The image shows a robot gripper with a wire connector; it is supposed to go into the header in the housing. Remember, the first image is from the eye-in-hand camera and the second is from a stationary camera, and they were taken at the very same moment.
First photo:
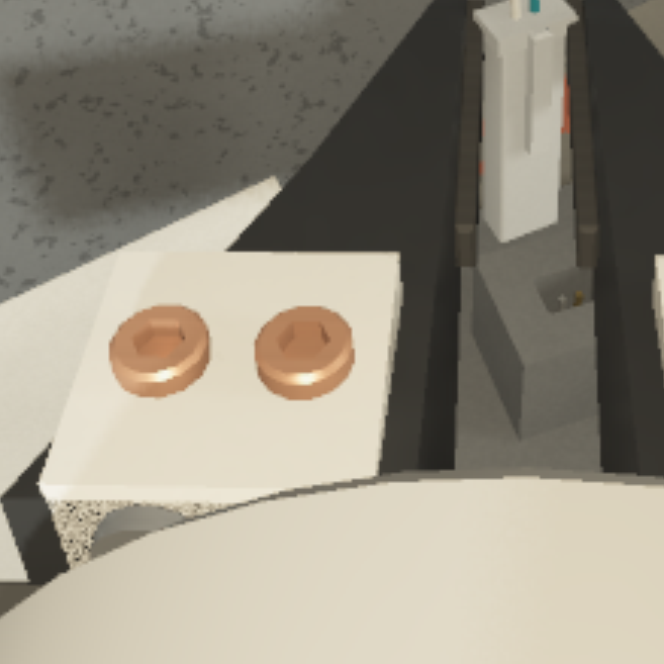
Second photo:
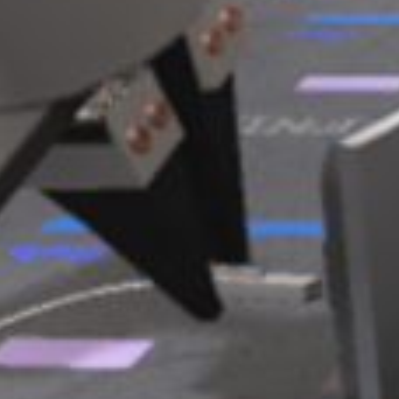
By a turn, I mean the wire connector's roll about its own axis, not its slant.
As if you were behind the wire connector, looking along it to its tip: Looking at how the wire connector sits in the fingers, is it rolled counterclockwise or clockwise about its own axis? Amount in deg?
counterclockwise, 29 deg
